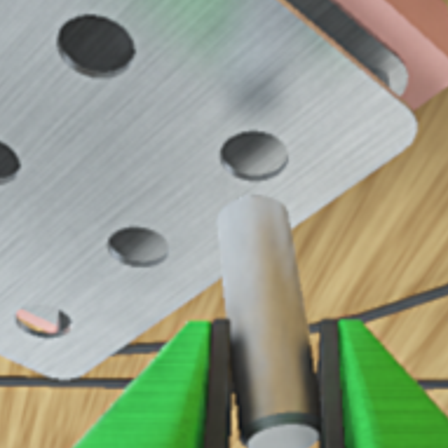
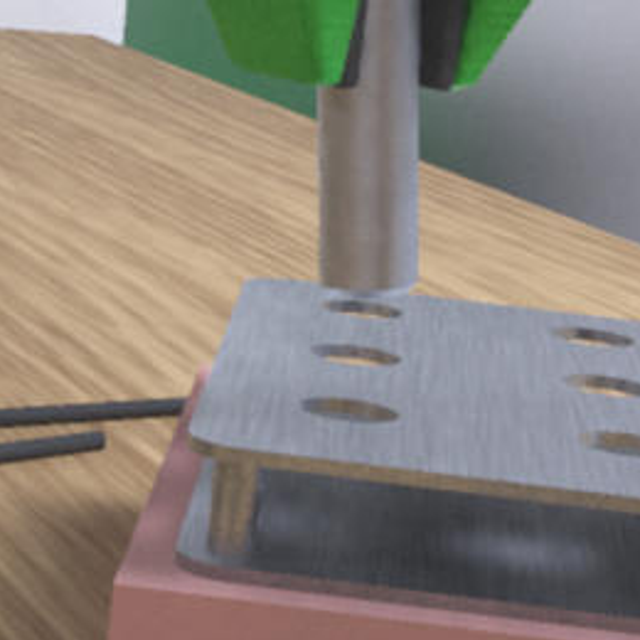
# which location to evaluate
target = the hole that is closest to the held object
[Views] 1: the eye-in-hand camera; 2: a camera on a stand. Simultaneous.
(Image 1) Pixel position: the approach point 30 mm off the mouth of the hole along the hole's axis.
(249, 316)
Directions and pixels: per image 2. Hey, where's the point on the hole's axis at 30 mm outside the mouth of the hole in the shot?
(386, 118)
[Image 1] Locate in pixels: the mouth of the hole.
(254, 156)
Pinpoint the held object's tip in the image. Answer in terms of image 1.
(252, 213)
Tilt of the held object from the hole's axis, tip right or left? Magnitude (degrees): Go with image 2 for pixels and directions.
right, 7.7°
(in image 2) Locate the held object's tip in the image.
(368, 290)
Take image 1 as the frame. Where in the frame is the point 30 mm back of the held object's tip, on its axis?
(278, 408)
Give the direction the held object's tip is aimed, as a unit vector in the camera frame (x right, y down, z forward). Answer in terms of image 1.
[-0.13, -0.73, 0.67]
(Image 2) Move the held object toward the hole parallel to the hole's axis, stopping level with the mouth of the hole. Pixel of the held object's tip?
(353, 411)
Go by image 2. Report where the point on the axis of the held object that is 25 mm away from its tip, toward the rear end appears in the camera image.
(367, 39)
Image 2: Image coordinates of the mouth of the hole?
(348, 410)
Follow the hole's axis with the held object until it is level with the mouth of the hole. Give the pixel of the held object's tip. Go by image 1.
(254, 153)
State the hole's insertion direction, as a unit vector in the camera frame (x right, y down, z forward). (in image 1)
[-0.01, -0.70, 0.72]
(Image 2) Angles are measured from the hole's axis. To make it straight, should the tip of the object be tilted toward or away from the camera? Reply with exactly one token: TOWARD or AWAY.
TOWARD
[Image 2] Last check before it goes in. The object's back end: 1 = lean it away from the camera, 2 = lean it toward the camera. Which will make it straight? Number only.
1
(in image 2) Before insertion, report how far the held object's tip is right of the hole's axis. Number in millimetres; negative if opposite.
0.5
